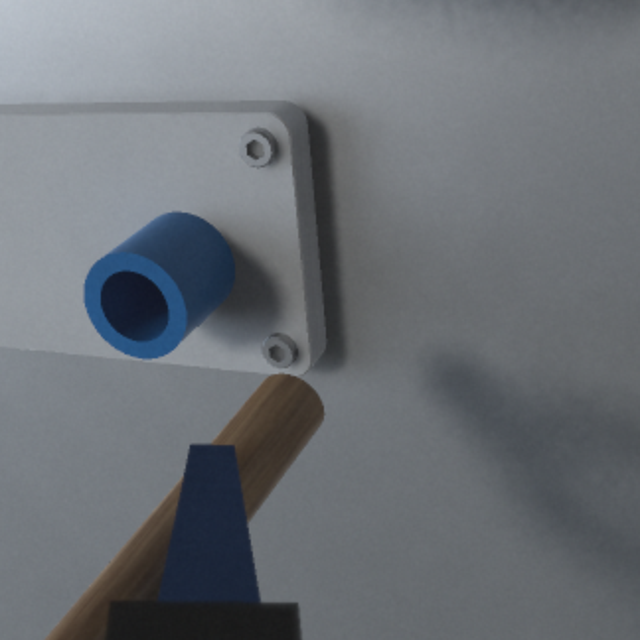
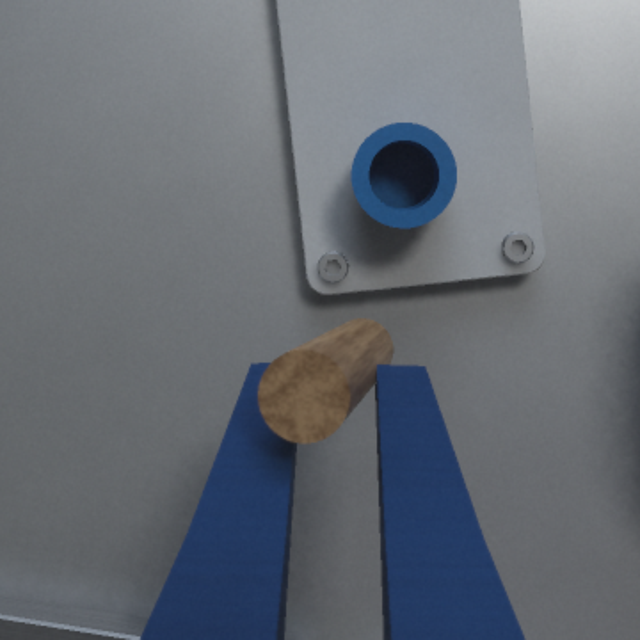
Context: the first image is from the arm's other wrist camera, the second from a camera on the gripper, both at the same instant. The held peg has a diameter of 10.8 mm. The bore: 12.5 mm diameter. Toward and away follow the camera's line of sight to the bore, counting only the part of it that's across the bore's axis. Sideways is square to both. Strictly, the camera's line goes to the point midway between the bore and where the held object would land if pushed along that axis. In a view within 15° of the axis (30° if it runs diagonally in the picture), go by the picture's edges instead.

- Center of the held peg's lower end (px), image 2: (362, 349)
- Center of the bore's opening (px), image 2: (404, 175)

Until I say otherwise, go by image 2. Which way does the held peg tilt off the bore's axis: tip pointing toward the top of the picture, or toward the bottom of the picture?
Down
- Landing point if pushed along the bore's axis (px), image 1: (308, 382)
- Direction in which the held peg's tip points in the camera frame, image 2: [0.14, 0.04, 0.99]
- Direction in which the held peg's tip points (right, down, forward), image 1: [0.48, -0.51, 0.71]
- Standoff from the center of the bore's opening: 7.2 mm
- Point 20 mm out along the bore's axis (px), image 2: (407, 174)
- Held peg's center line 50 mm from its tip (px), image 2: (314, 388)

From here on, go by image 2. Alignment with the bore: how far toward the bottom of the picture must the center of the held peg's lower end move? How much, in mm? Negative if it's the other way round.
-29.9

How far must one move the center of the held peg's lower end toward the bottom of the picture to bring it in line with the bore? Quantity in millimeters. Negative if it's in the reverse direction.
-29.9
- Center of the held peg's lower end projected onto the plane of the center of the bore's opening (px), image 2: (362, 342)
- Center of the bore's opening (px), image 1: (134, 306)
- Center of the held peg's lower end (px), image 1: (291, 404)
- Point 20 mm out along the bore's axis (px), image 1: (68, 362)
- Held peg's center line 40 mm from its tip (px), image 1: (150, 582)
